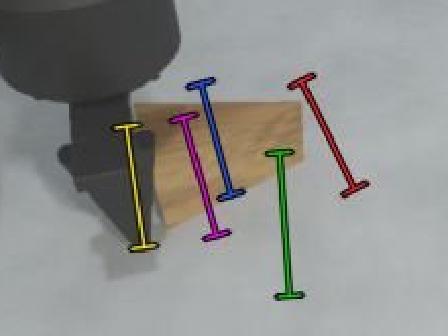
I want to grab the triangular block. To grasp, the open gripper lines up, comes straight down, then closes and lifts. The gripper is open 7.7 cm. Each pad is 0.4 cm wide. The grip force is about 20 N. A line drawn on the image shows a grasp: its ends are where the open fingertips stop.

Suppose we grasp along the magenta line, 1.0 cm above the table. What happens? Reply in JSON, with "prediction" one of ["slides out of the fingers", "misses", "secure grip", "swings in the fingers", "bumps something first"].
{"prediction": "secure grip"}
